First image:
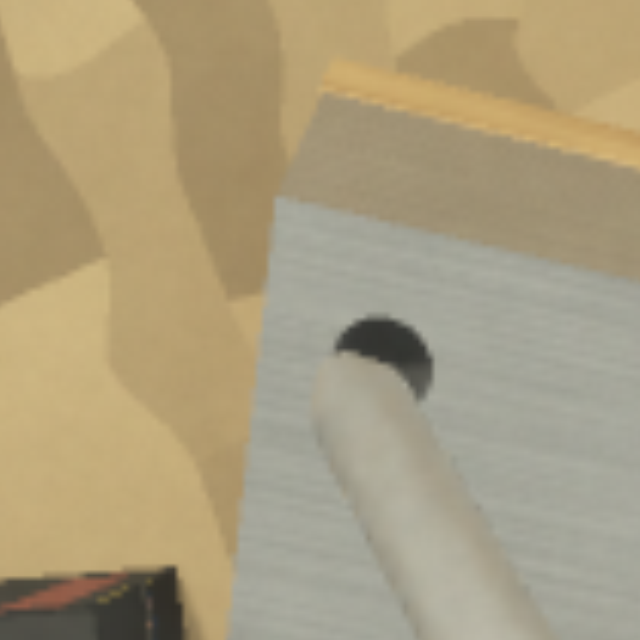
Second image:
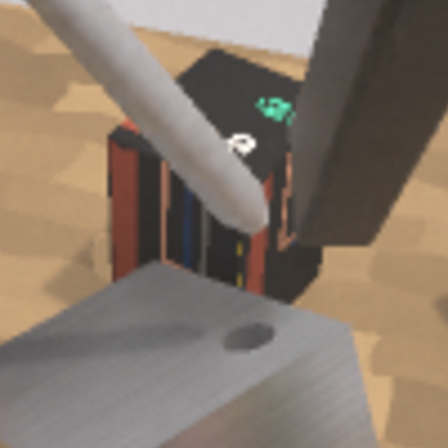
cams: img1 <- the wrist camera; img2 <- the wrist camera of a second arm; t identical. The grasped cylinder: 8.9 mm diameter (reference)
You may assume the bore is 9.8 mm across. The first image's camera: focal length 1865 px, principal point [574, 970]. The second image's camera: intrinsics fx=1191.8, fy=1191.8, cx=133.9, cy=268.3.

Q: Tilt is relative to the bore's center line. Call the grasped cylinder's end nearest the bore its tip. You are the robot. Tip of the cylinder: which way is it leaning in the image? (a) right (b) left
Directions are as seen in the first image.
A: b

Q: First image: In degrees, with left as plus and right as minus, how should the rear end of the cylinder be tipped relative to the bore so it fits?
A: +25°

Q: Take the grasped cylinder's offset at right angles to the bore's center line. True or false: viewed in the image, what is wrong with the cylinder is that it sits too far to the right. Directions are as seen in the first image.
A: False

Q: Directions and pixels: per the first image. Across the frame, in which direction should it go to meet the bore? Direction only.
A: right

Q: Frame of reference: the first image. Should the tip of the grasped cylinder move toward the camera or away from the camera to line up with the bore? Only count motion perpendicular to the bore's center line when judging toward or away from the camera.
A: Away

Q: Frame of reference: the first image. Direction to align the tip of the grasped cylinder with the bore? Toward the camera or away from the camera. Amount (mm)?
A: Away, 8.1 mm

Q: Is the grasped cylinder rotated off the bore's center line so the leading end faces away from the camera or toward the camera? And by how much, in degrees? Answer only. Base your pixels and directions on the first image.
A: 0 deg
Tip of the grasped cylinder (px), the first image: [342, 377]
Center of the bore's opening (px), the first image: [382, 367]
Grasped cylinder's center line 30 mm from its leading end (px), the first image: [459, 590]
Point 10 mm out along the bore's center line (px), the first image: [370, 412]
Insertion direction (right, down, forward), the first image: [0.03, -0.65, 0.76]
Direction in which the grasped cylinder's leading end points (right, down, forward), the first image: [-0.36, -0.71, 0.60]
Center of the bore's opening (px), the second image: [248, 337]
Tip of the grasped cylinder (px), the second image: [257, 223]
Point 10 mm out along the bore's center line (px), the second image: [234, 287]
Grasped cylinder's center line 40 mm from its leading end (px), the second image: [105, 45]
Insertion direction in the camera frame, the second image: [0.27, 0.88, 0.39]
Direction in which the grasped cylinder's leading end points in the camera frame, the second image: [0.61, 0.63, 0.48]
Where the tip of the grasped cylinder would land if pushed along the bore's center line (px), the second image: [288, 343]
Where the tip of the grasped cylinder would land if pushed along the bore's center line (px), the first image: [373, 275]
